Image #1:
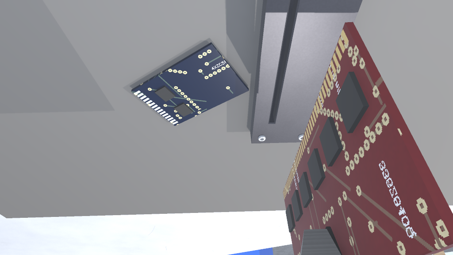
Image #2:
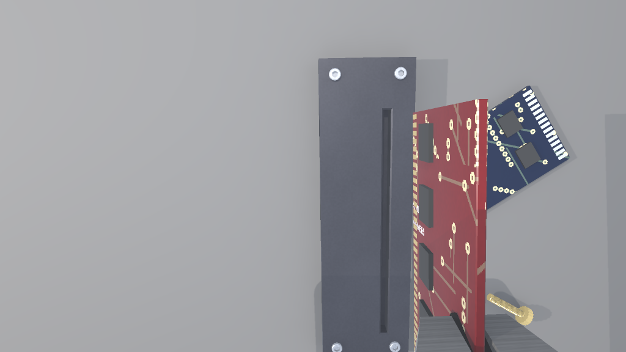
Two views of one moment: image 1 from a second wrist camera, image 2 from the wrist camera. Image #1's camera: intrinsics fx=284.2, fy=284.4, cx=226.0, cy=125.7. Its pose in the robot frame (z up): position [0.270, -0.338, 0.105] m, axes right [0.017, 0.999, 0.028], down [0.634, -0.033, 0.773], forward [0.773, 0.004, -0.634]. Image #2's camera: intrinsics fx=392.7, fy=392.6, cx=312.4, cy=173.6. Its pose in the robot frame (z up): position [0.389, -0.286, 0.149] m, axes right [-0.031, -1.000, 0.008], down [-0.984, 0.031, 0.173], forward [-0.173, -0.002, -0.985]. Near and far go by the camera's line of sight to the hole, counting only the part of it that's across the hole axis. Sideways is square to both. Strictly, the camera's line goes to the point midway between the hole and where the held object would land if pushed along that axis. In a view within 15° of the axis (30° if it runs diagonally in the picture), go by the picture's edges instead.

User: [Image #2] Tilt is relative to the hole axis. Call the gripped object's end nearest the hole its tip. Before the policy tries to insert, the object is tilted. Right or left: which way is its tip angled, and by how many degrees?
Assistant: Right, 2 degrees
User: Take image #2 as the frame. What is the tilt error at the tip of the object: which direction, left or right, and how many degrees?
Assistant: Right, 2°
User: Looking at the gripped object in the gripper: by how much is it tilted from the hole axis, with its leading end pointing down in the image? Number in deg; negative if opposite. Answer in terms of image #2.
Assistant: 4
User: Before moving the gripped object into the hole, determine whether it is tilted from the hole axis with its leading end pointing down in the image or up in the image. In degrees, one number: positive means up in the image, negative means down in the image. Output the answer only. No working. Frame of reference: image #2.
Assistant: -4
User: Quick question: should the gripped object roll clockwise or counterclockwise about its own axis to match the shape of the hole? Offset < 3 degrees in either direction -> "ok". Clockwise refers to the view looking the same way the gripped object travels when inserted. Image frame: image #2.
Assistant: ok
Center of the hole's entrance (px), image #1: (284, 56)
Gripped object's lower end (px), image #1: (304, 138)
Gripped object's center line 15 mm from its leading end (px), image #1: (315, 182)
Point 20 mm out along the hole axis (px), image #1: (292, 89)
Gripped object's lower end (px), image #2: (416, 274)
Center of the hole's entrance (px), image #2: (385, 227)
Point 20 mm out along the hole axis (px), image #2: (397, 246)
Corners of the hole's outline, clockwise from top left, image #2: (383, 112), (391, 112), (387, 331), (380, 331)
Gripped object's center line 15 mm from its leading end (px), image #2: (432, 298)
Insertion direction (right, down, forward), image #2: [-0.01, -0.17, 0.98]
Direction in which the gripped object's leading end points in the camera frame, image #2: [0.02, -0.11, 0.99]
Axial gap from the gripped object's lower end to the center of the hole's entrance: 42.2 mm
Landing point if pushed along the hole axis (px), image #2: (386, 226)
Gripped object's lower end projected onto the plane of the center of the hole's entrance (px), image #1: (283, 56)
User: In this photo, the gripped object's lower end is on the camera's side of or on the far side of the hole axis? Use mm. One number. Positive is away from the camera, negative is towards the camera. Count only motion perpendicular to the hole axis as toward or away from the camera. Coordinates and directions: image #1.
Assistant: 0.3
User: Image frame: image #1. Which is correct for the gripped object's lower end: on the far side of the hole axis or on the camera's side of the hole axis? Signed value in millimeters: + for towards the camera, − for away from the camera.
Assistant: -0.3
